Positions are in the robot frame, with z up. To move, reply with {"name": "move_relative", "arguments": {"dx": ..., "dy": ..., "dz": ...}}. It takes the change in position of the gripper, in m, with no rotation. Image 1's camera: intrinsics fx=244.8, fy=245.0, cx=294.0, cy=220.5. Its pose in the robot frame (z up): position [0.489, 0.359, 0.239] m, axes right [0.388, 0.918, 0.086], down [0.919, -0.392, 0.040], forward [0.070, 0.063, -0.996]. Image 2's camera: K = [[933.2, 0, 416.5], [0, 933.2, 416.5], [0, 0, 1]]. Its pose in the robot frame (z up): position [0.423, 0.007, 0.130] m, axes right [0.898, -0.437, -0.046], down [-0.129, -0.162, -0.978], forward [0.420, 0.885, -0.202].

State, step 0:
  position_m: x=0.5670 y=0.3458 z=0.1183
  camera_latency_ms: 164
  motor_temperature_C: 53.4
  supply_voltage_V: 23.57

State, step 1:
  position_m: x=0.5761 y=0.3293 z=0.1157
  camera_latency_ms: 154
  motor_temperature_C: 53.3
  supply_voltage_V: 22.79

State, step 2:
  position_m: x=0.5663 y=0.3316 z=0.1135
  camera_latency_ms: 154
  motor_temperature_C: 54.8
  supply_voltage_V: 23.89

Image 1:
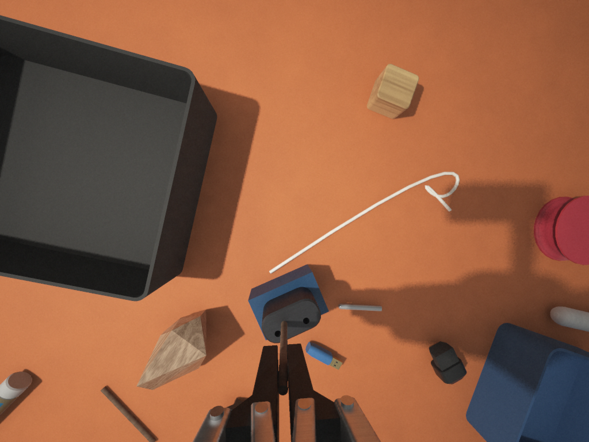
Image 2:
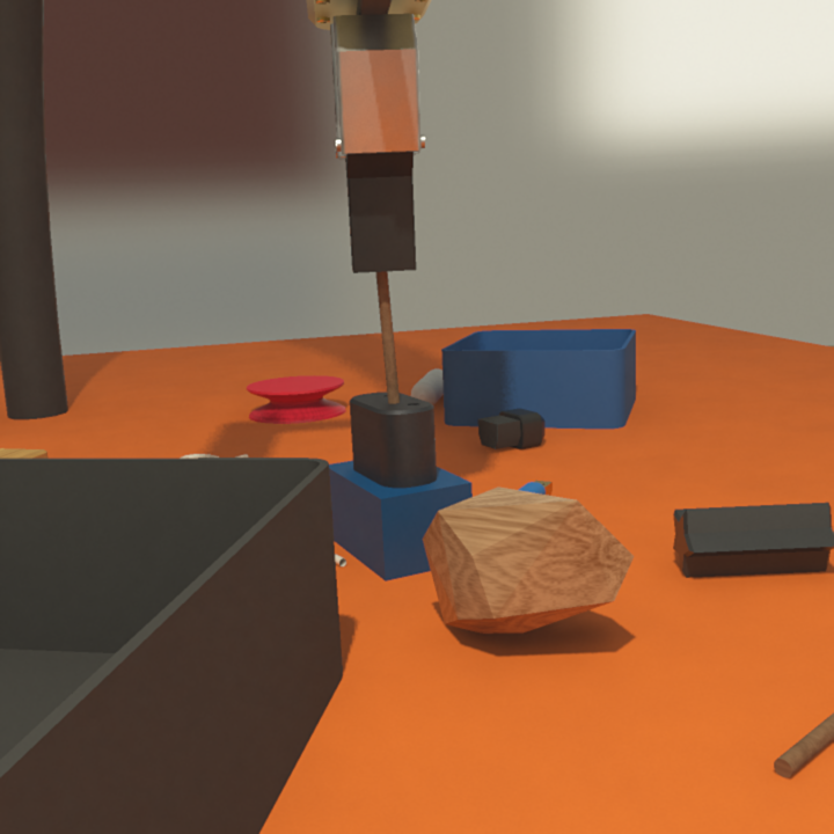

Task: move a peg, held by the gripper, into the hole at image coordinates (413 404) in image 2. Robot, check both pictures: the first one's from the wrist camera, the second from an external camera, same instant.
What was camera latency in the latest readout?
154 ms

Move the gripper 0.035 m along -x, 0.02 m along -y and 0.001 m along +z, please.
{"name": "move_relative", "arguments": {"dx": -0.0350, "dy": -0.0200, "dz": 0.0010}}

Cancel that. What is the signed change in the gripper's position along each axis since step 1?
x=-0.0098 y=0.0023 z=-0.0022
